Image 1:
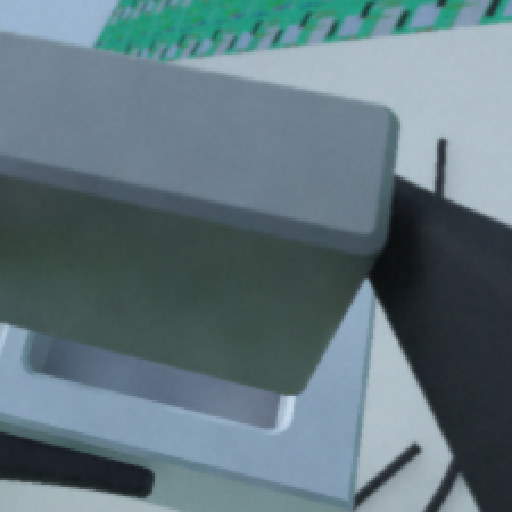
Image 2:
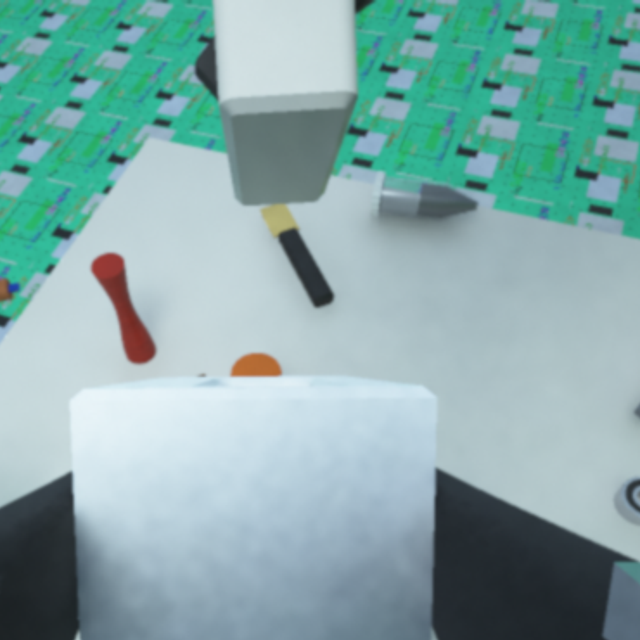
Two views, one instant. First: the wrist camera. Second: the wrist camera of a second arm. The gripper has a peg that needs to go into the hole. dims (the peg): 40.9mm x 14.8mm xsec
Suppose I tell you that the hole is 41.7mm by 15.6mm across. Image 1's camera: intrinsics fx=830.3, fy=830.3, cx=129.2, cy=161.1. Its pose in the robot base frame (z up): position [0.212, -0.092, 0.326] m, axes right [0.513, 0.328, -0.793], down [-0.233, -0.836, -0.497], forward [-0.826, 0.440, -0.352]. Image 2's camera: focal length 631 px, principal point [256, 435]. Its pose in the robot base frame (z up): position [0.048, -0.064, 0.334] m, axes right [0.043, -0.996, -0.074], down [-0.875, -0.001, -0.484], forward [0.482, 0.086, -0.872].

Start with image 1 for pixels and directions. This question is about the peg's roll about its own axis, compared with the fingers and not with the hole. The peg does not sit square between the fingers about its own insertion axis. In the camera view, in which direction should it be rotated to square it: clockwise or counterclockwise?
Counterclockwise
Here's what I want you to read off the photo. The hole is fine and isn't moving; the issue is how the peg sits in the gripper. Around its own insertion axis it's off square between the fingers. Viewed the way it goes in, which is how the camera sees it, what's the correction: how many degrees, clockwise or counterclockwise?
15.1 degrees counterclockwise
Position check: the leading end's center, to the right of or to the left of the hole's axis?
Left
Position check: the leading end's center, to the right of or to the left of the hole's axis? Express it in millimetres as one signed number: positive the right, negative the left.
-1
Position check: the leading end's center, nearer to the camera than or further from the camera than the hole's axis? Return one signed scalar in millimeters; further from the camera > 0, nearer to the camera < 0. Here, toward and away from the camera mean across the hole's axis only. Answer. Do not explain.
-2
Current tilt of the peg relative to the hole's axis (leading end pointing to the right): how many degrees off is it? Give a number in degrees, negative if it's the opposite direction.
-0.9
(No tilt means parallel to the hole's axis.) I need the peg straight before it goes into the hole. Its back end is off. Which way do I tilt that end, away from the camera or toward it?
Toward the camera.
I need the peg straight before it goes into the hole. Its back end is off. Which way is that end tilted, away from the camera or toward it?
Away from the camera.
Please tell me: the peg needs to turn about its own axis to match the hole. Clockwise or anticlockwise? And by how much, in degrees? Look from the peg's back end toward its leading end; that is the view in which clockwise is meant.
0.9° anticlockwise
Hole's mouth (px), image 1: [161, 351]
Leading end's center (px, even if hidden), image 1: [153, 306]
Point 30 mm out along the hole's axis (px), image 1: [159, 286]
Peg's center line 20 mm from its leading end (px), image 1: [153, 239]
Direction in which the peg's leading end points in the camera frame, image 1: [0.03, 0.52, 0.86]
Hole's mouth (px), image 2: [267, 381]
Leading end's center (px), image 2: [283, 168]
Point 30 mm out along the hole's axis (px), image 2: [265, 158]
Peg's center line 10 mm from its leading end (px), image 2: [279, 90]
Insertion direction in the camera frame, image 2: [0.01, 0.99, 0.11]
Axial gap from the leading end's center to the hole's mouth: 29 mm
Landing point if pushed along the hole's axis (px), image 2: [284, 381]
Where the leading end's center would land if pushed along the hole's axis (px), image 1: [156, 365]
